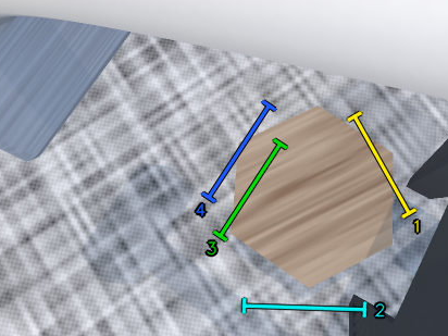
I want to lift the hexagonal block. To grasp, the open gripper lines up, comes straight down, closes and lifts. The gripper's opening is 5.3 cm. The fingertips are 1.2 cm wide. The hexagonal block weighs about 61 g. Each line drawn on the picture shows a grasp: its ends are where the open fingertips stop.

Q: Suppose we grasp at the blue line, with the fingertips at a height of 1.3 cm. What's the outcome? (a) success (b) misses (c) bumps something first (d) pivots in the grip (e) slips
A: e
